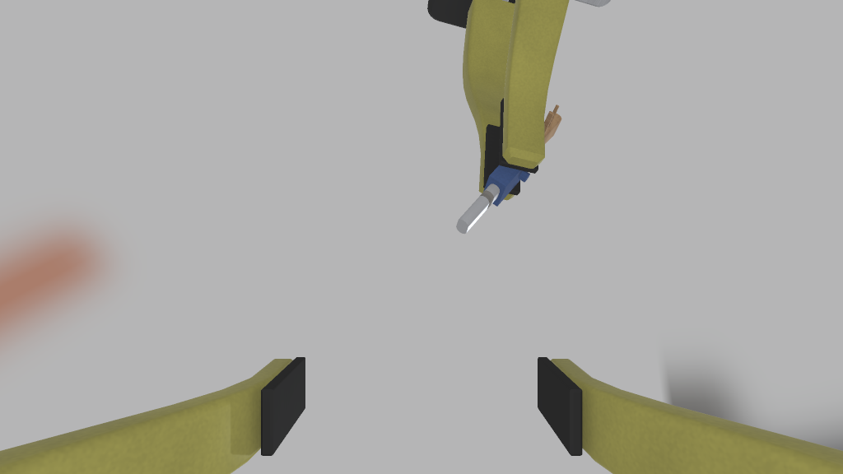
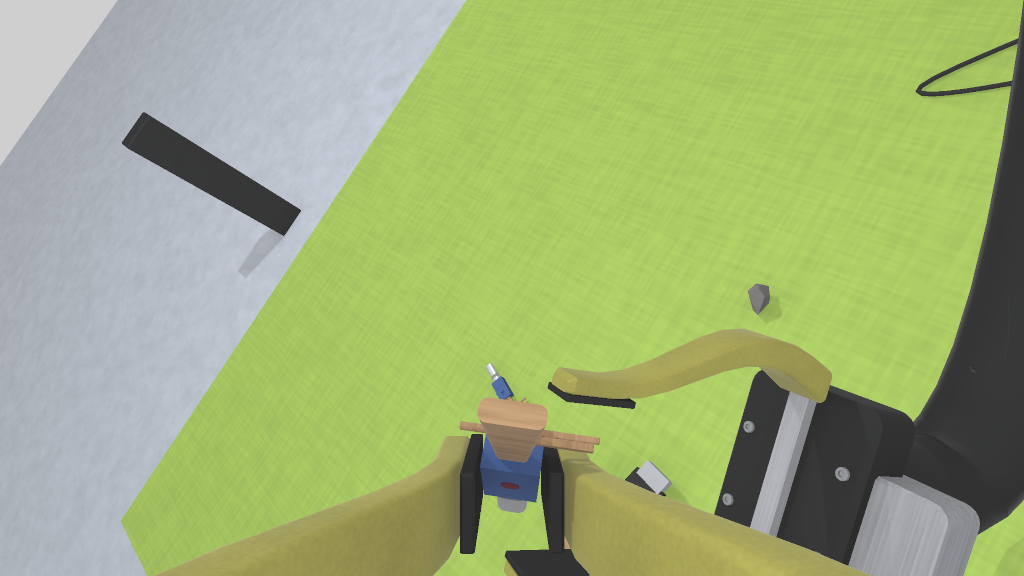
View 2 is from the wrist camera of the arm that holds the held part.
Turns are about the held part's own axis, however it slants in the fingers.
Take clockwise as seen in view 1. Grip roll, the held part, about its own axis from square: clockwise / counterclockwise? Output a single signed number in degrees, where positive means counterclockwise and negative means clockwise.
8
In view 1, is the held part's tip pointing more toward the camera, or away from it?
toward
